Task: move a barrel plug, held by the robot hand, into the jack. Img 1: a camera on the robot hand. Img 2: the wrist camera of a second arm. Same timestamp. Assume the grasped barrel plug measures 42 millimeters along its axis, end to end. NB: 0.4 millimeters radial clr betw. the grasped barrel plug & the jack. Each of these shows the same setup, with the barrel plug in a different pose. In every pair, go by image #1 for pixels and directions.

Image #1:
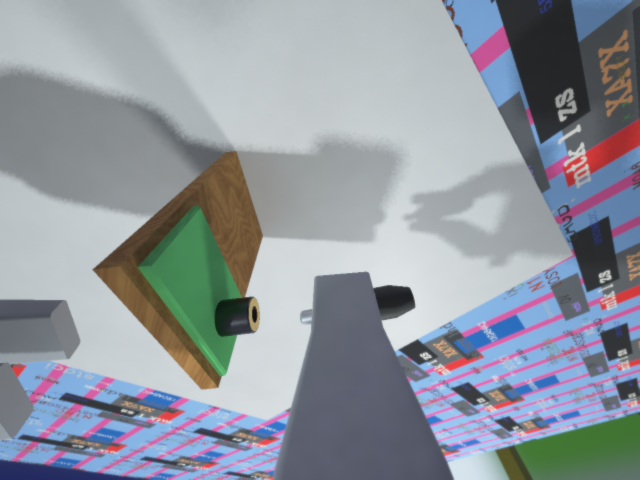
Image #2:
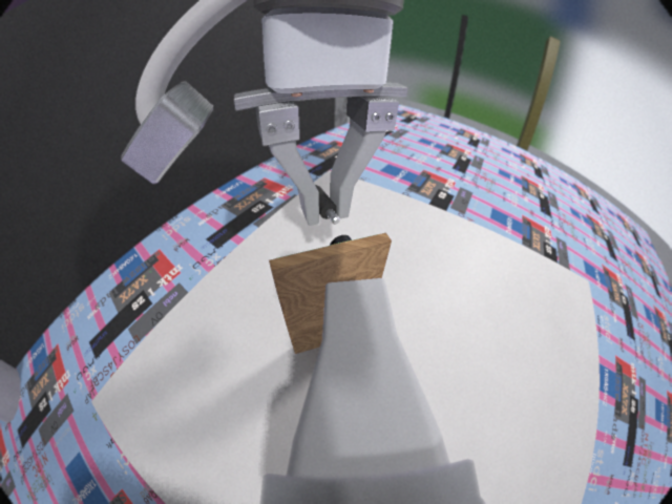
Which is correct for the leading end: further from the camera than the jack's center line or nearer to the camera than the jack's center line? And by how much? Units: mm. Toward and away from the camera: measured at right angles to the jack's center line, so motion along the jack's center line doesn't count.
Further, 3 mm

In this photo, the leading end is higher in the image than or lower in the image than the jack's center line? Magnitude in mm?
Lower, 3 mm

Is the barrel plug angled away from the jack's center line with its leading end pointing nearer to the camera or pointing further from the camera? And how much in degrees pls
Further, 5.4°
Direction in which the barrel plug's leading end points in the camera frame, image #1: [-0.97, 0.21, 0.10]

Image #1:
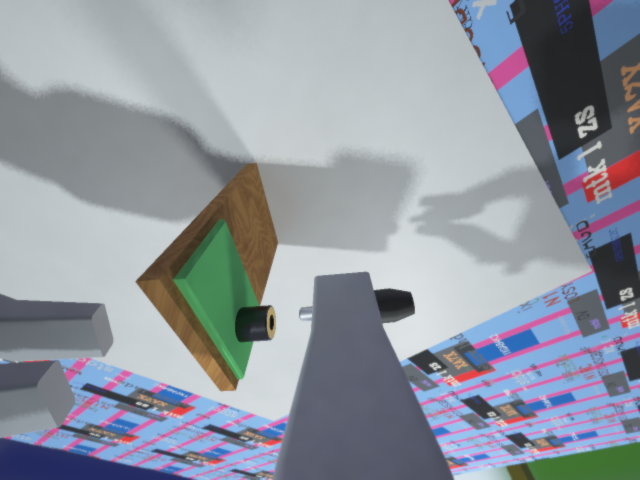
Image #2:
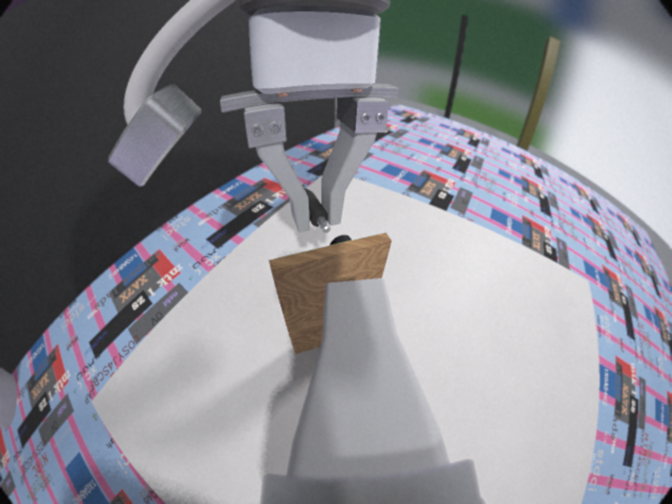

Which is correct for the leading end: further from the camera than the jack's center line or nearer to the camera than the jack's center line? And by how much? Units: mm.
Nearer, 3 mm

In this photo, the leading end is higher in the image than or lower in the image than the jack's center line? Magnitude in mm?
Higher, 2 mm

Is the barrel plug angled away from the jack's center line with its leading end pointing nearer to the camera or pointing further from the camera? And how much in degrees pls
Further, 6.3°
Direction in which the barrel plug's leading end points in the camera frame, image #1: [-0.98, 0.15, 0.16]

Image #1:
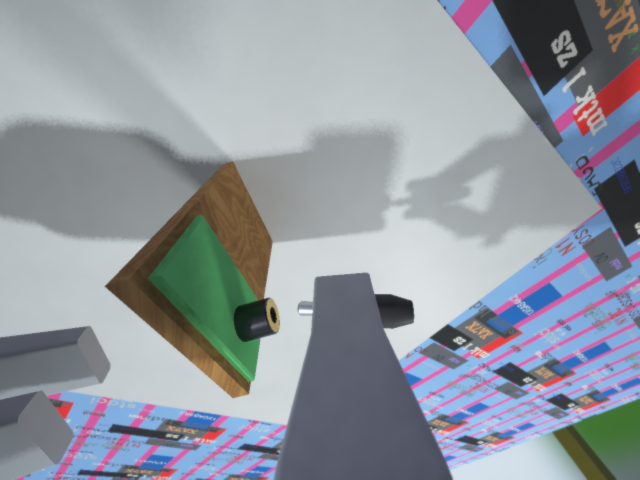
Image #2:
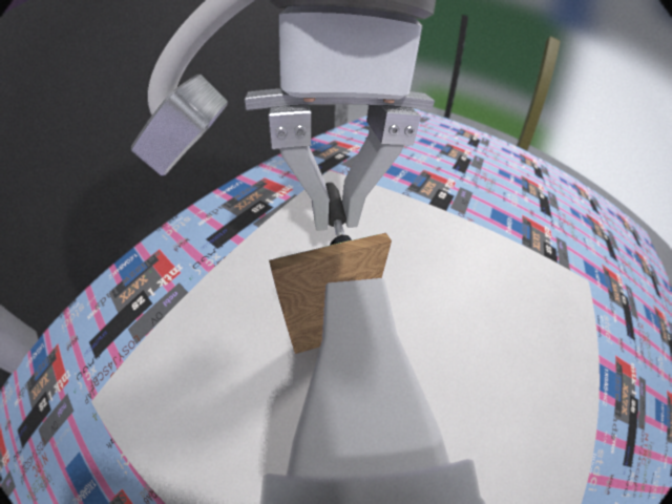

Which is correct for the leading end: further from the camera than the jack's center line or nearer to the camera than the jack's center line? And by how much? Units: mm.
Further, 5 mm

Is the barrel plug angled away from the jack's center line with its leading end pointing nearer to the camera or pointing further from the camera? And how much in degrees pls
Further, 3.5°
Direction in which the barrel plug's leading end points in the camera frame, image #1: [-0.98, 0.02, 0.19]

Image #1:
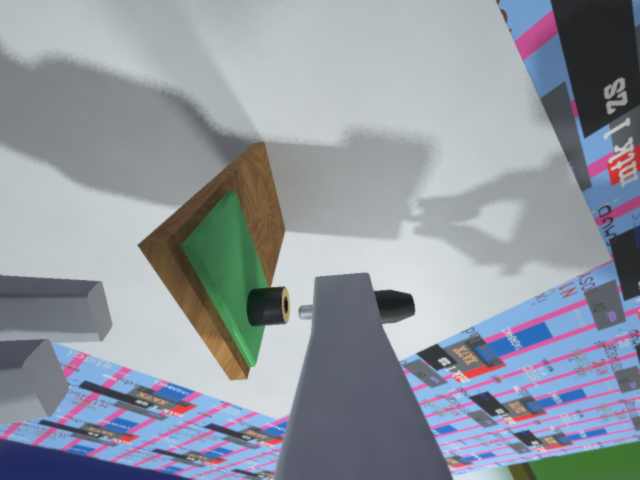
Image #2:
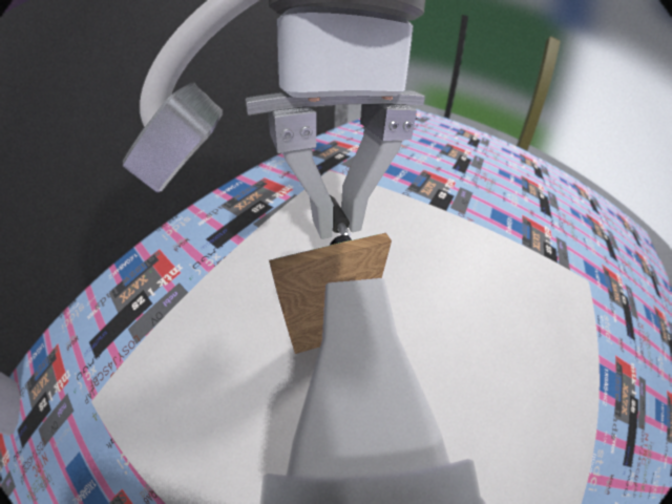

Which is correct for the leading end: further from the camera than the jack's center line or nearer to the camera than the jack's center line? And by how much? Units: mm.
Further, 5 mm

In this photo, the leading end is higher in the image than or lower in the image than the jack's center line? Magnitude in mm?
Lower, 3 mm

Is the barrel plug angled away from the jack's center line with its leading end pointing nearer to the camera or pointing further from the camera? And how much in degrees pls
0.0°
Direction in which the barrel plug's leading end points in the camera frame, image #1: [-0.99, 0.09, 0.06]
